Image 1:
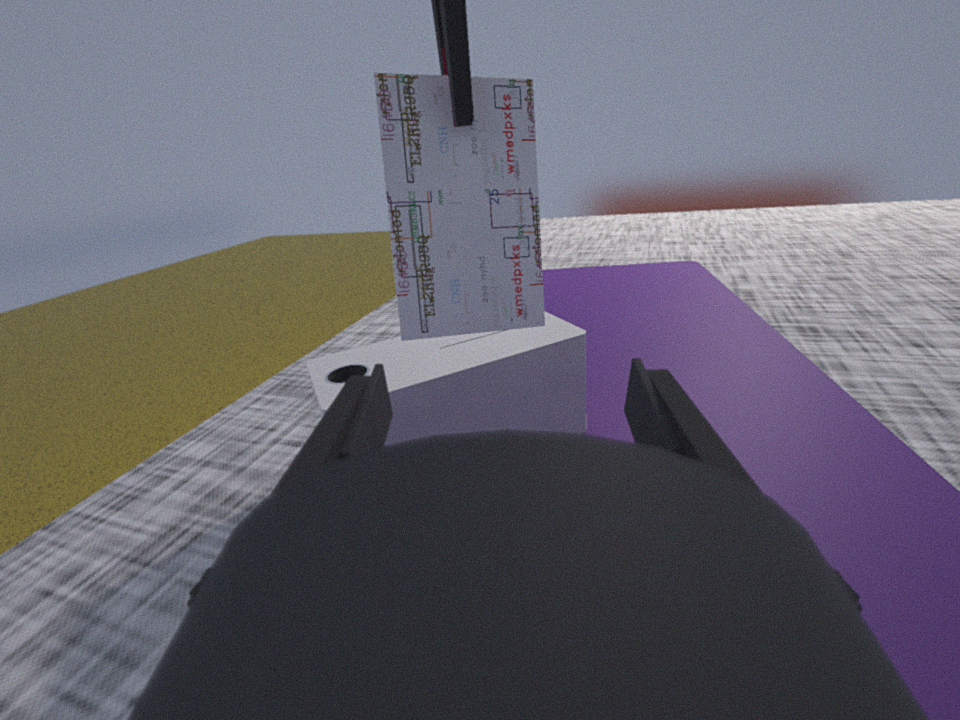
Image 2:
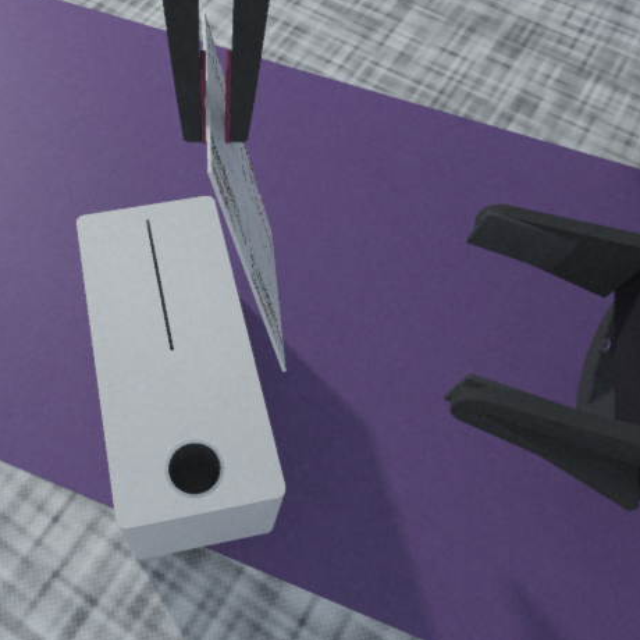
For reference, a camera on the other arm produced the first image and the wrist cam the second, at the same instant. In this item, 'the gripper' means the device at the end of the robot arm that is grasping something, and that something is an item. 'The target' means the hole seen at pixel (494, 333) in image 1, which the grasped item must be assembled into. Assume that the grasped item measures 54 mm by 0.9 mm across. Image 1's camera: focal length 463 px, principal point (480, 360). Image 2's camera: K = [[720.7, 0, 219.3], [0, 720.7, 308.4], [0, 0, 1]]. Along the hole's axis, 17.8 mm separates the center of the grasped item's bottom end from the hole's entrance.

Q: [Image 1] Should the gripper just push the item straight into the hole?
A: No. Swing the item's rear end 15° toward the camera, pivoting on its tip. Turn it 9° counterclockwise, as seen from its rear end. Shift the item 7.4 mm right and 42.0 mm away from the camera. Then slide it straight in.
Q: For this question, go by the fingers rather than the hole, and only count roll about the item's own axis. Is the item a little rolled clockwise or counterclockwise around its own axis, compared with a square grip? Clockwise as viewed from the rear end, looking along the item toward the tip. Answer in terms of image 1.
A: counterclockwise
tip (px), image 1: (475, 333)
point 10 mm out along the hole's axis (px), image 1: (492, 312)
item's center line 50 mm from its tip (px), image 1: (465, 189)
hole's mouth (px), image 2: (159, 281)
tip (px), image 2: (277, 297)
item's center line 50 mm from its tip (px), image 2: (242, 193)
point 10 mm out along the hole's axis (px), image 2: (157, 266)
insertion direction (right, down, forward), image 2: [-0.01, 0.48, 0.88]
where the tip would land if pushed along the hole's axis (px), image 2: (273, 323)
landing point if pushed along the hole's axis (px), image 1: (480, 376)
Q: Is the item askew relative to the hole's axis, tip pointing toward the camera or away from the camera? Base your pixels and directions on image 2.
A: toward
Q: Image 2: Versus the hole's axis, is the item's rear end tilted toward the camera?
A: no
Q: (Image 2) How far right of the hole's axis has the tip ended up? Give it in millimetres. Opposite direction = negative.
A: 39.4
